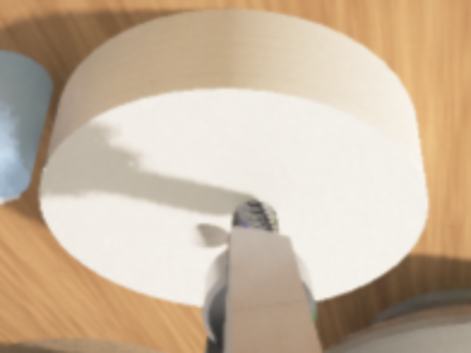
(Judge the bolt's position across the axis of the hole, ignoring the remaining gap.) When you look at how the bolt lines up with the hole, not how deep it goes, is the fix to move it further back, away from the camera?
Yes
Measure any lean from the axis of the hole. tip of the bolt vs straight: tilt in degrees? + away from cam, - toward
+29.1°
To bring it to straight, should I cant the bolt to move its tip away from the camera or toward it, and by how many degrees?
Tip toward the camera, 29.1°
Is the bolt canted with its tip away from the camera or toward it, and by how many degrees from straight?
Tip away from the camera, 29.1°
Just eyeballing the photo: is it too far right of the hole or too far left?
It's too far right.
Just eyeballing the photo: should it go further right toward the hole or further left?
It should go further left.
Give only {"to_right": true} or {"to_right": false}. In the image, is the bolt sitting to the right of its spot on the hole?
{"to_right": true}
